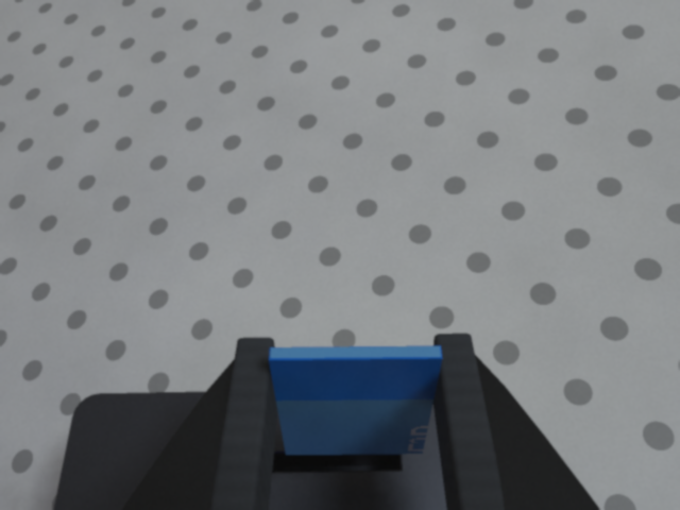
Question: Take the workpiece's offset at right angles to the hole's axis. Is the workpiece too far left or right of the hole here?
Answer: right
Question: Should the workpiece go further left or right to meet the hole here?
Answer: left
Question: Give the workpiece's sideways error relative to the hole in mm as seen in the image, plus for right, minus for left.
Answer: +3.8 mm
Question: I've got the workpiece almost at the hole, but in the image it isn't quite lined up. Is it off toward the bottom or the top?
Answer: bottom
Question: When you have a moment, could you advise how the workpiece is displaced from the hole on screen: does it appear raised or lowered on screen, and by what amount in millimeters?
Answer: Lowered, 0.8 mm
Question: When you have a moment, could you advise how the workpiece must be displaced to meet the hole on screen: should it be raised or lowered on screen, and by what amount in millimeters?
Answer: Raised, 0.8 mm
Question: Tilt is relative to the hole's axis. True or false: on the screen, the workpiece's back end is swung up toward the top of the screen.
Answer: True
